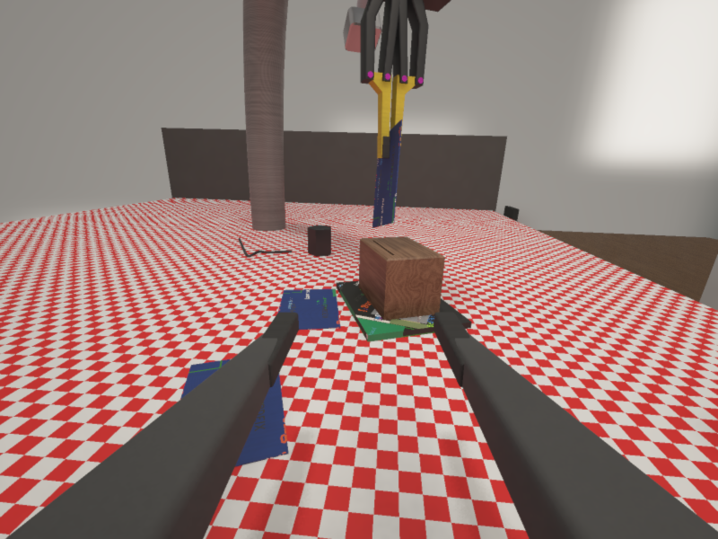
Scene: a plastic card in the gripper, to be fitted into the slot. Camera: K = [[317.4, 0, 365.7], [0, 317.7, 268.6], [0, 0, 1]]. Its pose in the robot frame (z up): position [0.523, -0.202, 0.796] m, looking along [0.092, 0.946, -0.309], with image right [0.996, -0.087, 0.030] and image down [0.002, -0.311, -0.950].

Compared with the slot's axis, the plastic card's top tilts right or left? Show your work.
Tip at [382, 225]
50 mm back along its center line: [386, 170]
If it were straight, that would be at [384, 168]
The difference has a component of 1.7 px right
At about 1.12 px/mm, that's 1.7 / 1.12 = 1.5 mm
Its top leans asin(1.5 / 50) = 2° that way, so its tip points left
So: right

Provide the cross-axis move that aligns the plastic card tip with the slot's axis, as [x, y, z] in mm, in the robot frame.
[-1.0, -13.0, 0.0]

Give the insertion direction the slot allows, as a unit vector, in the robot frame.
[0.00, 0.00, -1.00]

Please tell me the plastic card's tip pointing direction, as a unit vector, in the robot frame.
[-0.07, -0.28, -0.96]

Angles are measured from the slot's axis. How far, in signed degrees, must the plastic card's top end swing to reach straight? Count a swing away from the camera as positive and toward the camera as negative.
-17°
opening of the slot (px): [382, 247]
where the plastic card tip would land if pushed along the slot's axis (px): [381, 243]
